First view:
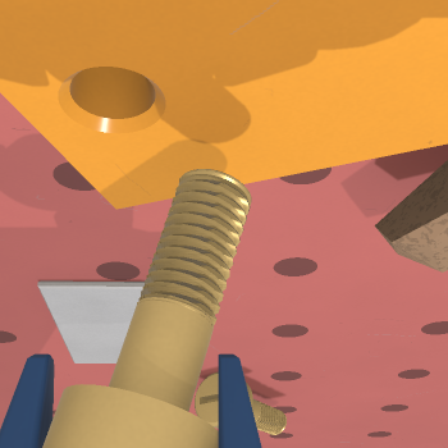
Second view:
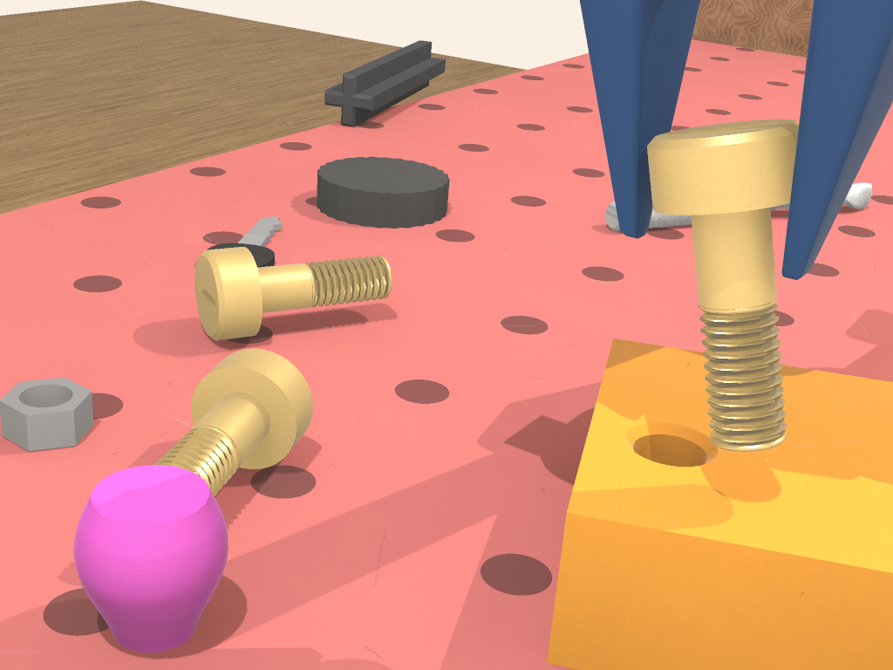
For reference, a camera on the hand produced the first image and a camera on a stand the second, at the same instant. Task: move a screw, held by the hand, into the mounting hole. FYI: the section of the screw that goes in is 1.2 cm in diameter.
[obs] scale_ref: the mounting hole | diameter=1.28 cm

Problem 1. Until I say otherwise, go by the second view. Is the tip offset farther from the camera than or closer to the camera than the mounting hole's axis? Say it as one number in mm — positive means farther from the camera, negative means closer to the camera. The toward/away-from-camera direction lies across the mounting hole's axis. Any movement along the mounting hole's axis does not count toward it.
-12.9

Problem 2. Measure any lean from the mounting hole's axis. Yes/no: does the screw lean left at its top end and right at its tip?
yes

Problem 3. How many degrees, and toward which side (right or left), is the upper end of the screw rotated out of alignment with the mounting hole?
14° to the left

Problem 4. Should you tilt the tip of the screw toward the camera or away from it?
away

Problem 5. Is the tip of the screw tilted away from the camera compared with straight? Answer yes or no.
no

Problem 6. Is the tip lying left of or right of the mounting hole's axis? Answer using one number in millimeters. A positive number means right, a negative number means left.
12.1
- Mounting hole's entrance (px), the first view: [112, 102]
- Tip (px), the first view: [216, 190]
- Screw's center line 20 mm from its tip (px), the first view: [179, 303]
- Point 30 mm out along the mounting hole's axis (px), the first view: [102, 286]
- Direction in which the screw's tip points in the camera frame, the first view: [0.27, -0.89, 0.37]
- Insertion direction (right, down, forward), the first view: [0.00, -0.93, 0.36]
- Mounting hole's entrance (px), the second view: [671, 443]
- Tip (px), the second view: [748, 439]
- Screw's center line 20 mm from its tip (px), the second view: [738, 316]
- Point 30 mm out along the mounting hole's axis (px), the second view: [698, 281]
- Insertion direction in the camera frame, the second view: [-0.07, 0.92, 0.39]
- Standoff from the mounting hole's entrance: 9.9 mm
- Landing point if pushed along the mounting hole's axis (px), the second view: [737, 494]
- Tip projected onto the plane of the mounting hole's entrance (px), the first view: [216, 135]

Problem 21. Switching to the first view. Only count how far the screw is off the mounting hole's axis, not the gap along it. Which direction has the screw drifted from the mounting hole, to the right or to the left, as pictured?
It has drifted to the right.

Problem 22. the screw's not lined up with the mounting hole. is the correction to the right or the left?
to the left
